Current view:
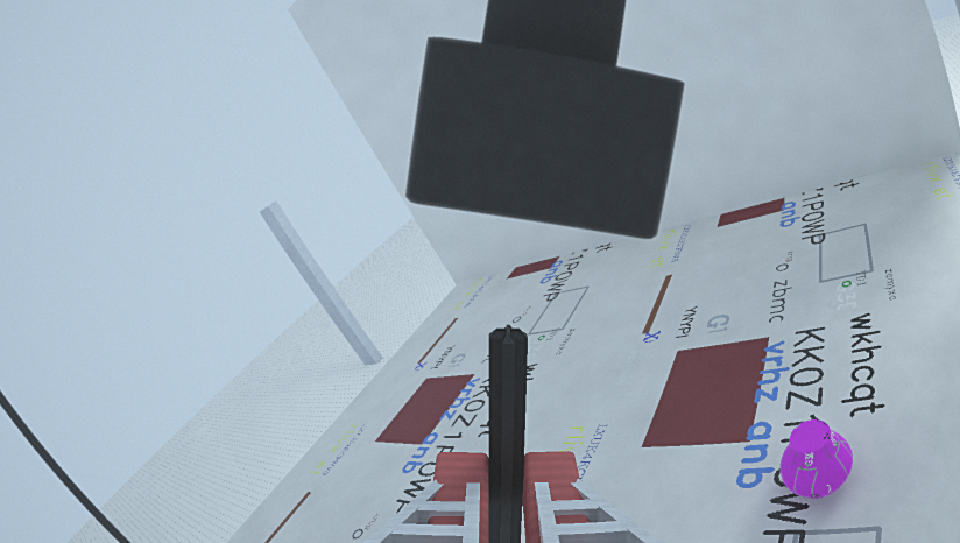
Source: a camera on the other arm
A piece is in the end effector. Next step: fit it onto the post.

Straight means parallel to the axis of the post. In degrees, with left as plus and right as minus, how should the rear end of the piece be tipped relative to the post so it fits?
+9°

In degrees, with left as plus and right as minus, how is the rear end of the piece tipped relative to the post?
-9°

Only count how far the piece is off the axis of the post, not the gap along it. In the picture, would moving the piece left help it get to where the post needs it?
Yes

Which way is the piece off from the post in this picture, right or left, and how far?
Right, 2 mm

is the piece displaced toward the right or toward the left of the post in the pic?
toward the right

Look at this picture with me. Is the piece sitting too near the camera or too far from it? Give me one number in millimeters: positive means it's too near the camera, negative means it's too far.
+37 mm
